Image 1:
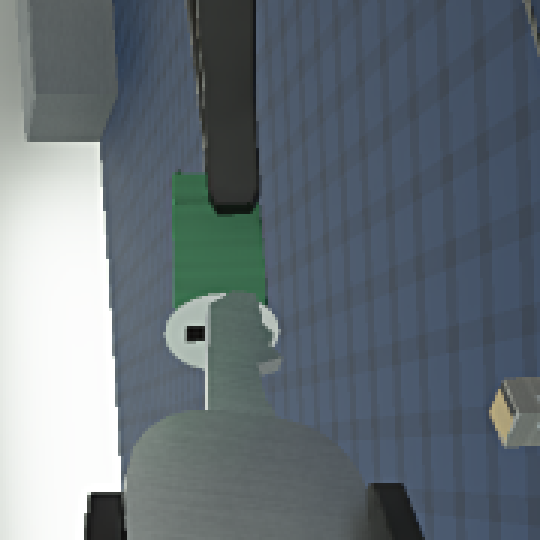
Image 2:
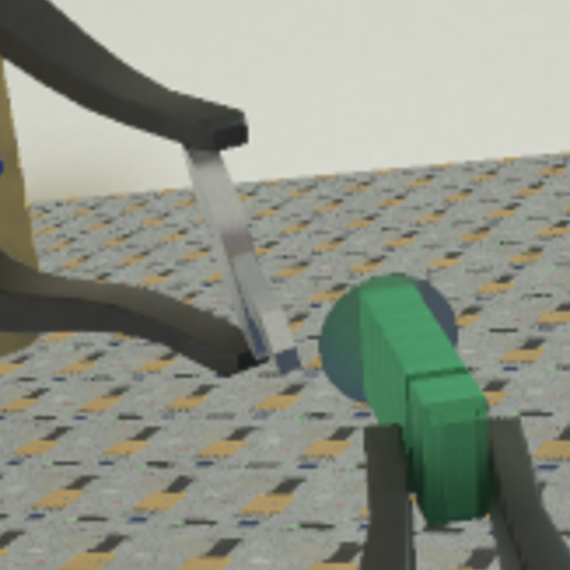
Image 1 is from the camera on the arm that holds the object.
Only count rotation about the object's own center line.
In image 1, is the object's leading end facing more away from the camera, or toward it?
away
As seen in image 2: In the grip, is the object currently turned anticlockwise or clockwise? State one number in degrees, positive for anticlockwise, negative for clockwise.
11
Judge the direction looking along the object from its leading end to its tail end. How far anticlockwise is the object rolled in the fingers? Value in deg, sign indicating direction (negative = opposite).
11
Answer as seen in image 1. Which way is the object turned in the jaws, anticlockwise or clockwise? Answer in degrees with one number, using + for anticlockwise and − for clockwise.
-11
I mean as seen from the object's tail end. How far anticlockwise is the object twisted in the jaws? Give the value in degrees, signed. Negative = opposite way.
-11
